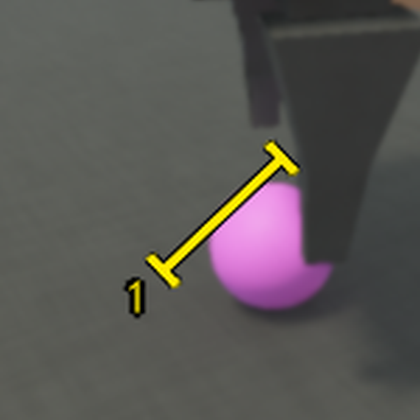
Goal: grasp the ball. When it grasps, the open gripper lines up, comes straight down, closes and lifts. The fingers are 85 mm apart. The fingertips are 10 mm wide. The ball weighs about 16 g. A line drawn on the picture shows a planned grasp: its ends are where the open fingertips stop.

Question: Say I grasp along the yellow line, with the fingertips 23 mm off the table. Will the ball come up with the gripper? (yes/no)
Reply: no
